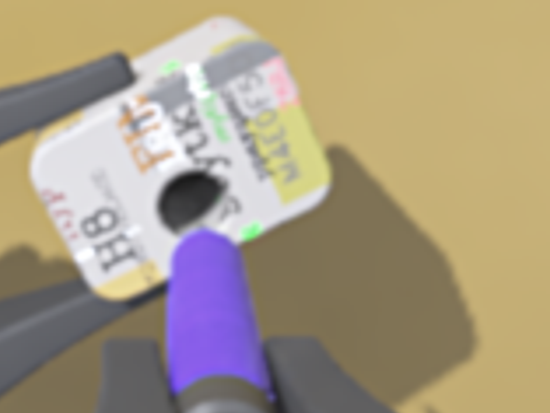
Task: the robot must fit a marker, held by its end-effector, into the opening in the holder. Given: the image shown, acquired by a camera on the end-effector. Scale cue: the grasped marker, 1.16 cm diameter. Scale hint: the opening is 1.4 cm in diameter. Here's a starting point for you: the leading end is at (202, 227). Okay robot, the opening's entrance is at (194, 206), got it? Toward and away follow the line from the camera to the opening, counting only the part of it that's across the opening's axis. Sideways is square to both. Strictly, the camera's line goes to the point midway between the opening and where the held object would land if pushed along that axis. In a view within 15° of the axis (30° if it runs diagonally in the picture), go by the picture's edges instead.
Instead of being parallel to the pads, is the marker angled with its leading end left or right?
right

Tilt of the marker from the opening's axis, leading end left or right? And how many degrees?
right, 4 degrees

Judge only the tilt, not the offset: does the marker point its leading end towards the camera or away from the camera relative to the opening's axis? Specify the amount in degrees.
away, 5 degrees

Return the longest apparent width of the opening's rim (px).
73 px

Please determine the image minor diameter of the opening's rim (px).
69 px

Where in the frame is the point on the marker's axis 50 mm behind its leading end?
(211, 316)

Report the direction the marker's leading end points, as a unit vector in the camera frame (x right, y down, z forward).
[0.09, -0.35, 0.93]

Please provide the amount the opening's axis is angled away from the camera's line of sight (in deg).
17 degrees

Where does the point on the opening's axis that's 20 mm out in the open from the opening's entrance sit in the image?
(207, 237)

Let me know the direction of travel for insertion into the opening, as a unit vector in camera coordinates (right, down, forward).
[-0.01, -0.40, 0.92]

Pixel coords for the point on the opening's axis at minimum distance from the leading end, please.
(202, 226)

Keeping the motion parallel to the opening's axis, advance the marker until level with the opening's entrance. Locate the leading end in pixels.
(194, 207)
